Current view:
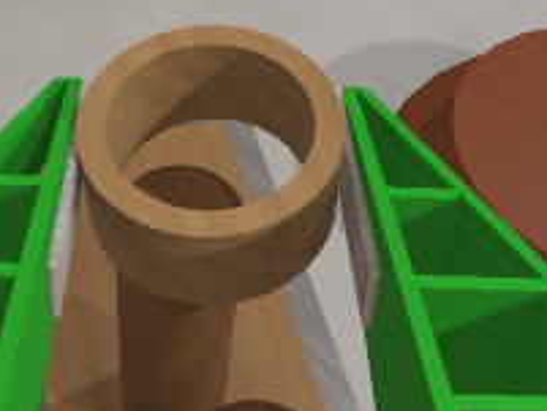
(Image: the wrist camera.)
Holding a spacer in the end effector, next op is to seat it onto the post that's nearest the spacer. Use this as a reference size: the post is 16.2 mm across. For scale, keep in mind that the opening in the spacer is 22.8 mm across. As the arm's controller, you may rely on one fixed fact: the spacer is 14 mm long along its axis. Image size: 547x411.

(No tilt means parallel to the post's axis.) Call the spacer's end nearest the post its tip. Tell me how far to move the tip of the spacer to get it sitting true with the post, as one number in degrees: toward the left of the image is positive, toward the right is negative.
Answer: 4°
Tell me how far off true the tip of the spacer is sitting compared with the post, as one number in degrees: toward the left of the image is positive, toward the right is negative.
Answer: -4°
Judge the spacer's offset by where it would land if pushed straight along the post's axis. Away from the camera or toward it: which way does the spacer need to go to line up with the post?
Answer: away
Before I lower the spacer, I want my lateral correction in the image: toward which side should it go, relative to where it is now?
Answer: The left.
